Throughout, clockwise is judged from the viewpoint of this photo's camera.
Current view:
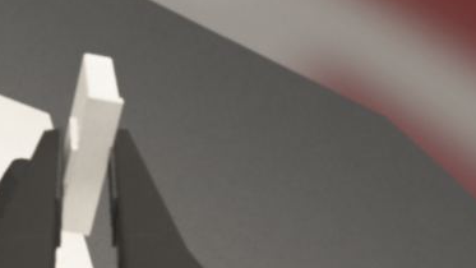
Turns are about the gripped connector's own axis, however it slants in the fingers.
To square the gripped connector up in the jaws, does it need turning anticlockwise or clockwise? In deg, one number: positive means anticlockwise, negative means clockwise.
12.1

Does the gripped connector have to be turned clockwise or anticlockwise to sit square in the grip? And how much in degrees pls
Anticlockwise, 12.1°
